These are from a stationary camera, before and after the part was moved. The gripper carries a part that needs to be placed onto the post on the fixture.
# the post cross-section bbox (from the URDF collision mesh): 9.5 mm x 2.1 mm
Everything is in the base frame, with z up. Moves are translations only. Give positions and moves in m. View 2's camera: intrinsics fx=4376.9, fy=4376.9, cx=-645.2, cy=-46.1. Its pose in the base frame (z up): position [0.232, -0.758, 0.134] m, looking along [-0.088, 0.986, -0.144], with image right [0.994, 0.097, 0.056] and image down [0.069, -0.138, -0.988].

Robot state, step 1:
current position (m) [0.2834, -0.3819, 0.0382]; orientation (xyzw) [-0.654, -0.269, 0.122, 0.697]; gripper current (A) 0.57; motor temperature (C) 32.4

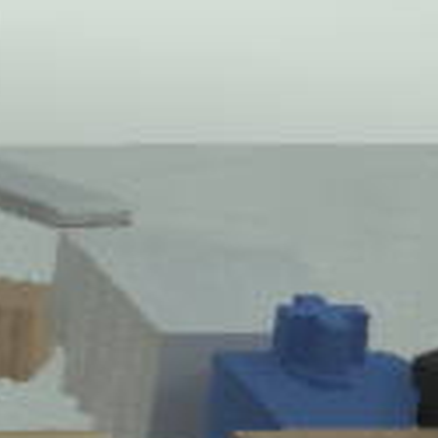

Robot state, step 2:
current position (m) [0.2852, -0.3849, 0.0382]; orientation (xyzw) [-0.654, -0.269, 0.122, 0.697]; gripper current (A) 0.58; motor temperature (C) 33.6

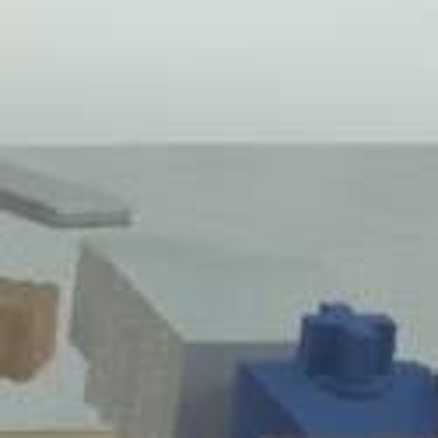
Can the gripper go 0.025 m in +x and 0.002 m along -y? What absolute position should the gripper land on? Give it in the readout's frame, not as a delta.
[0.3102, -0.3869, 0.0382]
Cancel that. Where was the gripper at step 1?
[0.2834, -0.3819, 0.0382]
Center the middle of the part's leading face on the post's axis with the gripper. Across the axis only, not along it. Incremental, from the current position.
[0.0002, 0.0001, 0.0046]
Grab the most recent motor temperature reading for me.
33.6 C
